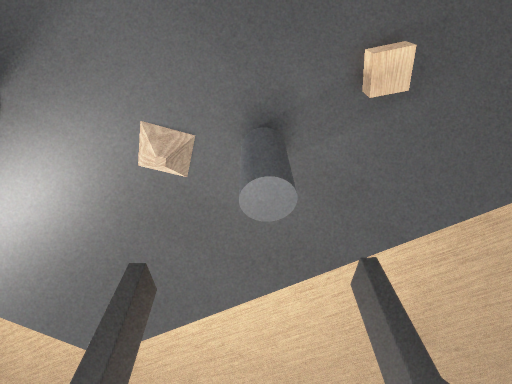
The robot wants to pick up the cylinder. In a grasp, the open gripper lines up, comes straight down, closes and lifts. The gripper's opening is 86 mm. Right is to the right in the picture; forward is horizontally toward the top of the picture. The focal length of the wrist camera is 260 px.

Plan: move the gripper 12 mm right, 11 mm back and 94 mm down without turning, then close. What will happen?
It's held firmly, and lifts cleanly.

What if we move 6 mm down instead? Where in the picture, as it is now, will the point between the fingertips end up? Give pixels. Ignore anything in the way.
(253, 263)

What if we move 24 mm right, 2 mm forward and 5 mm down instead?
(307, 259)

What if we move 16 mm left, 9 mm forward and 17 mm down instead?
(218, 231)

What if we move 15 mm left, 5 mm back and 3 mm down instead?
(219, 276)
